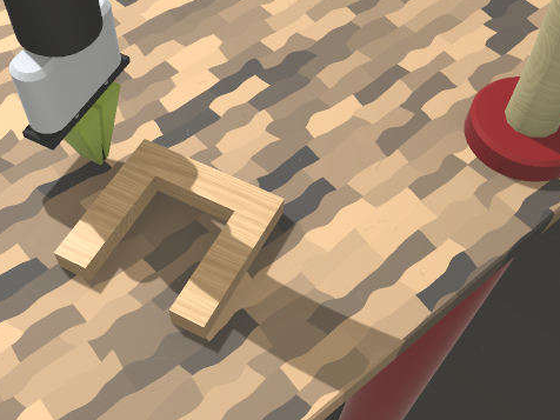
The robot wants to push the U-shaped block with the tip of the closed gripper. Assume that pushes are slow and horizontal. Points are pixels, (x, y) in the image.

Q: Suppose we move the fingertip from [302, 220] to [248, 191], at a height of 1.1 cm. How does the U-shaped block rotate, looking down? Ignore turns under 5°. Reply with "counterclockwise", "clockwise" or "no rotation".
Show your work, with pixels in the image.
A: In the image, it goes mostly left.
The center of mass is at [179, 222].
The push's line passes above the center of mass.
Pushing left, above the center of mass, turns it counterclockwise.
Answer: counterclockwise
